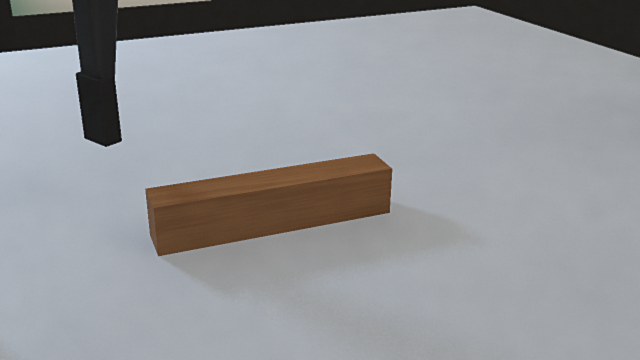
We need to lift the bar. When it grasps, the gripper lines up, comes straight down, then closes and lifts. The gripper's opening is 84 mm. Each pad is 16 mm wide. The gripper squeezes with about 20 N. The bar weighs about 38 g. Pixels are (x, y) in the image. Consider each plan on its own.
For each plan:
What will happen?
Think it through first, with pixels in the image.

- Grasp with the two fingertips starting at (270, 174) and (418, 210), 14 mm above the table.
Way in: clear.
The fingers overlap it by 12 mm from their tips.
Width at the pads: 42 mm
Once gripped, the pads press on it head-on.
Weight: about 38 g
Center of mass: (273, 201), 32 mm horizontally from the middle of where it's gripped
The pads can hold that.
Answer: It's held firmly, and lifts cleanly.

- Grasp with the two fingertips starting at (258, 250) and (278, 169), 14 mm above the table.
Way in: clear.
The fingers overlap it by 11 mm from their tips.
Width at the pads: 28 mm
Once gripped, the pads press on it head-on.
Weight: about 38 g
Center of mass: (273, 201), 1 mm horizontally from the middle of where it's gripped
The pads can hold that.
Answer: It's held firmly, and lifts cleanly.

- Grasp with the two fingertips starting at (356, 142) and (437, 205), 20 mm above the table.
Way in: clear.
The fingers overlap it by 5 mm from their tips.
Width at the pads: 20 mm
Once gripped, the pads press on it head-on.
Weight: about 38 g
Center of mass: (273, 201), 59 mm horizontally from the middle of where it's gripped
The pads can hold that.
Answer: It's held firmly, and lifts cleanly.

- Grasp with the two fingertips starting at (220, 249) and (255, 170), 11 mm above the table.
Way in: clear.
The fingers overlap it by 14 mm from their tips.
Width at the pads: 30 mm
Once gripped, the pads press on it head-on.
Weight: about 38 g
Center of mass: (273, 201), 19 mm horizontally from the middle of where it's gripped
The pads can hold that.
Answer: It's held firmly, and lifts cleanly.

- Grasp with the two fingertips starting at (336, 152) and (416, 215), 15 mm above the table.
Way in: clear.
The fingers overlap it by 11 mm from their tips.
Width at the pads: 21 mm
Once gripped, the pads press on it head-on.
Weight: about 38 g
Center of mass: (273, 201), 55 mm horizontally from the middle of where it's gripped
The pads can hold that.
Answer: It's held firmly, and lifts cleanly.

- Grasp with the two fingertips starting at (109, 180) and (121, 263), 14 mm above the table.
Way in: clear.
Between the pads: nothing. They close 7 mm to the side of it.
Answer: The fingers miss it, and close on air.
